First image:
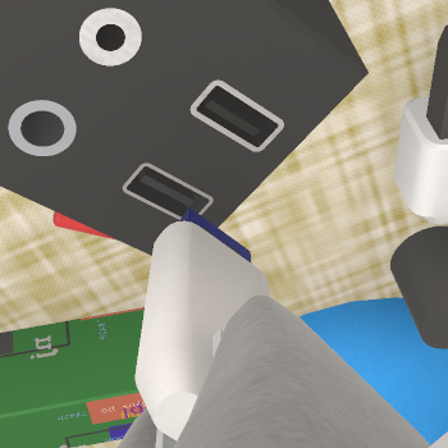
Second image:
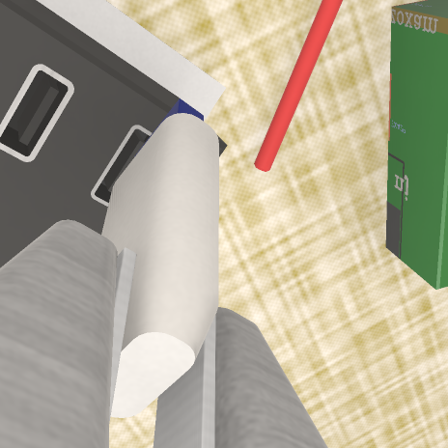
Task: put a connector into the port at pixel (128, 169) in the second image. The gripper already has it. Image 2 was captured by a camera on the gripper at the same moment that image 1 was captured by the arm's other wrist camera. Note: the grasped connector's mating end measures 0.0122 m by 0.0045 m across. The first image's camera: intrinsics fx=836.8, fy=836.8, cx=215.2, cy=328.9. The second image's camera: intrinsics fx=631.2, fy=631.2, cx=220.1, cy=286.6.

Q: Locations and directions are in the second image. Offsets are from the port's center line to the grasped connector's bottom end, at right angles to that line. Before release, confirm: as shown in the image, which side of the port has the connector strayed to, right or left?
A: Right
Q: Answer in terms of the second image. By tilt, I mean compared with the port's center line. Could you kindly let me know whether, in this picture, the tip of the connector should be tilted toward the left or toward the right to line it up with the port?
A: The tip should be tilted toward the left.
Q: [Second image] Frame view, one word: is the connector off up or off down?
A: up
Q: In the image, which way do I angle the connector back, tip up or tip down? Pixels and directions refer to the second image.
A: Tip down
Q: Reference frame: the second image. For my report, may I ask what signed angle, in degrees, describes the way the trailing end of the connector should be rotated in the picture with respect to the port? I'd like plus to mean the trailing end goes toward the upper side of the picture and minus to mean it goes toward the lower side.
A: +11°
